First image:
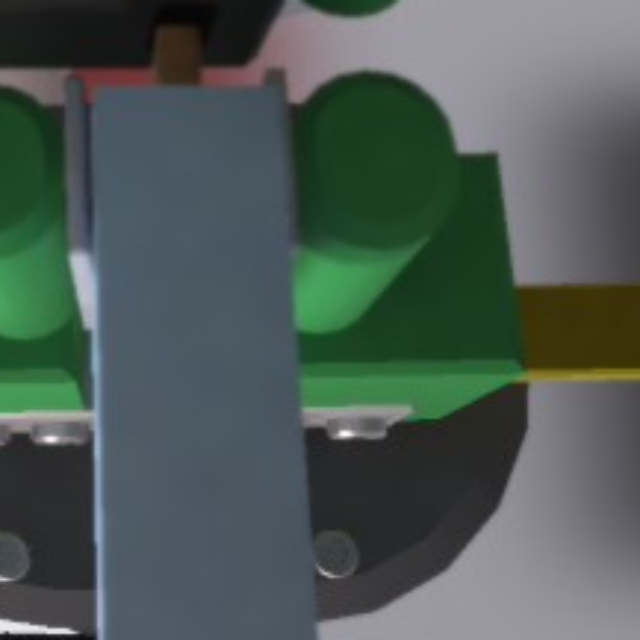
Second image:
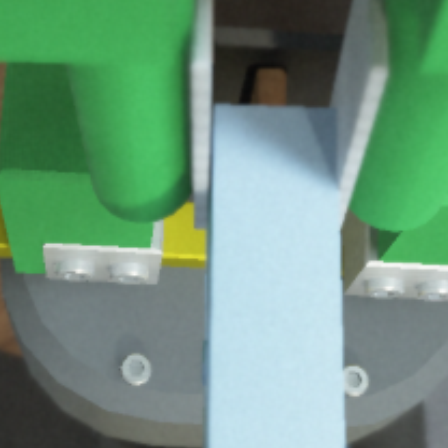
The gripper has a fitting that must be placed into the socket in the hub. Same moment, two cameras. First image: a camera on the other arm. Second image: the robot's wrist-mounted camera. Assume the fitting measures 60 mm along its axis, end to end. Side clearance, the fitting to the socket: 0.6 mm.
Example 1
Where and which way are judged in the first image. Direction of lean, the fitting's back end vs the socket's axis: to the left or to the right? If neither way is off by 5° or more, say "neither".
neither
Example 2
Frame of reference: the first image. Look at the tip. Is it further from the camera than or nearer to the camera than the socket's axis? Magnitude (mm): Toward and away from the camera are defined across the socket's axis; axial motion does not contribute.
1.7 mm further
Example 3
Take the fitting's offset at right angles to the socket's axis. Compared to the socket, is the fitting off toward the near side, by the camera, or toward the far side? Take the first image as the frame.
Toward the far side, 1.7 mm.
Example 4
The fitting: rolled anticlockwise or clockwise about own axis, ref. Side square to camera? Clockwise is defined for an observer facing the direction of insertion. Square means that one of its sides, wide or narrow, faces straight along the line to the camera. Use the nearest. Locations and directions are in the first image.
Clockwise
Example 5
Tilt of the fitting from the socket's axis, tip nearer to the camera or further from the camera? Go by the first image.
Further
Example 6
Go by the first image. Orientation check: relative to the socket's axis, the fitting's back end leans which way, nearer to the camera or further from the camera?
Nearer
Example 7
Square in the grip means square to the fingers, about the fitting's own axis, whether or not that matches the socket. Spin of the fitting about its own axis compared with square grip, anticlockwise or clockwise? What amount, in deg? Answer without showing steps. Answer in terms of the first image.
2° clockwise
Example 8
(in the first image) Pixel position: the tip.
(174, 50)
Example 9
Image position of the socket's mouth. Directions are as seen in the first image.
(181, 29)
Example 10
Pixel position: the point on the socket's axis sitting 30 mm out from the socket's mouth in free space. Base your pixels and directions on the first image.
(208, 528)
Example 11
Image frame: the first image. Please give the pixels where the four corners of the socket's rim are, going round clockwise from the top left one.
(158, 2), (222, 2), (202, 53), (143, 53)
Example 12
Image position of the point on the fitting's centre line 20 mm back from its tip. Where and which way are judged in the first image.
(187, 364)
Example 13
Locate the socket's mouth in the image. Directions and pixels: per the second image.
(262, 87)
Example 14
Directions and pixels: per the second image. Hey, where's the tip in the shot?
(267, 86)
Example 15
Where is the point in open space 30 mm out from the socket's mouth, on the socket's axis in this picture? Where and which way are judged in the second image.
(258, 390)
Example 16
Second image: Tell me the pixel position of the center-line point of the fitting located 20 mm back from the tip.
(267, 288)
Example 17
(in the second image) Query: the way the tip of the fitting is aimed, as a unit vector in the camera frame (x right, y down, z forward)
[0.02, -0.94, 0.33]
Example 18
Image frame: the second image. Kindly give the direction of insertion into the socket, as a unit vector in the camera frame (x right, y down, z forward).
[0.04, -0.92, 0.38]
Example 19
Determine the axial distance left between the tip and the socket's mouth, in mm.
0.8
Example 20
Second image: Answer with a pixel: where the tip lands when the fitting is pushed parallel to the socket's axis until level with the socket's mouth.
(267, 79)
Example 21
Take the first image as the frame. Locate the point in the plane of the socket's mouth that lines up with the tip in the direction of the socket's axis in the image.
(173, 38)
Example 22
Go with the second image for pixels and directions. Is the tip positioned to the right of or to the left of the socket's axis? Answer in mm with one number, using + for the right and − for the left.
0.5
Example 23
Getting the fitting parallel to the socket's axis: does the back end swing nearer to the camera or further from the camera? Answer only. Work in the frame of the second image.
Nearer
